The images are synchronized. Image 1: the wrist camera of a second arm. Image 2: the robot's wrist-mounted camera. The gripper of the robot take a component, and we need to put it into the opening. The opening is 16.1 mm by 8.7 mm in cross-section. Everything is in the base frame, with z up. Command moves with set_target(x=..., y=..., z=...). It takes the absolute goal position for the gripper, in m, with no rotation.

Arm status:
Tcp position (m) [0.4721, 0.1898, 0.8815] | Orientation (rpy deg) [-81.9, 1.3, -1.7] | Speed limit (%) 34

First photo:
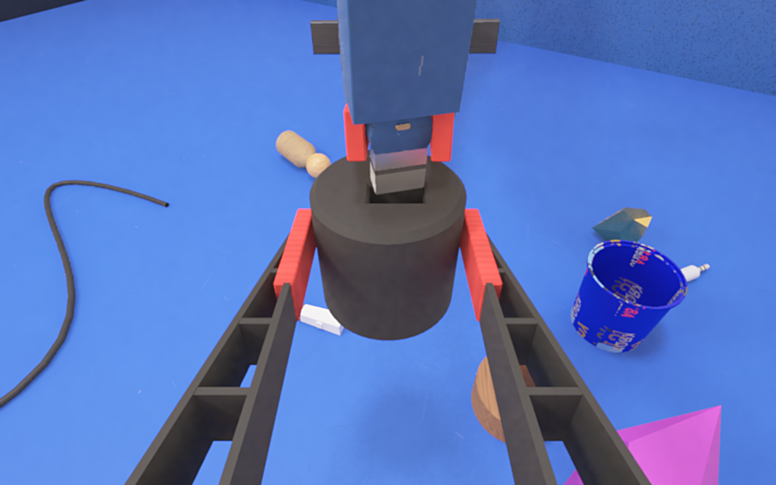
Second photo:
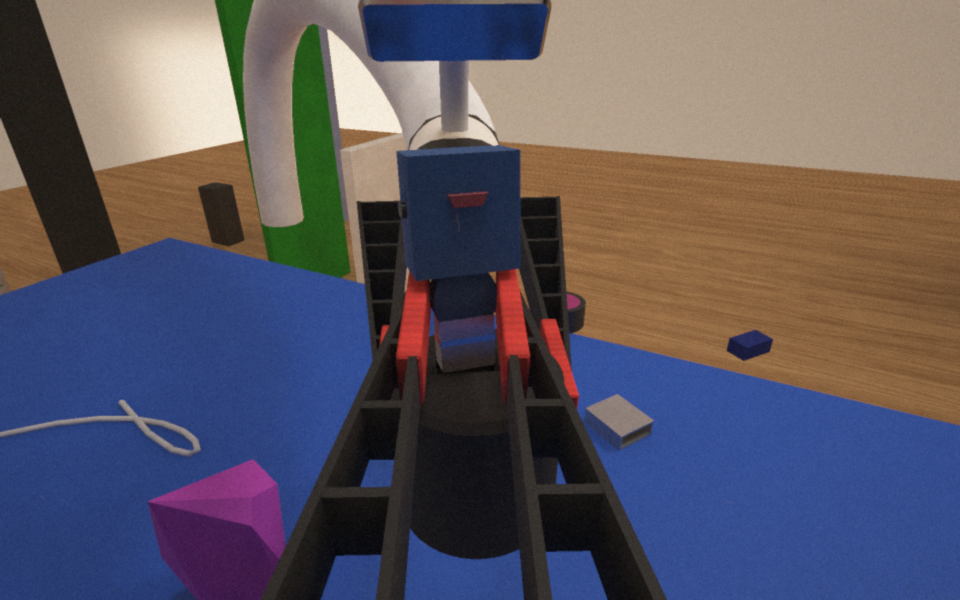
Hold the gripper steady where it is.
set_target(x=0.4721, y=0.1898, z=0.8815)
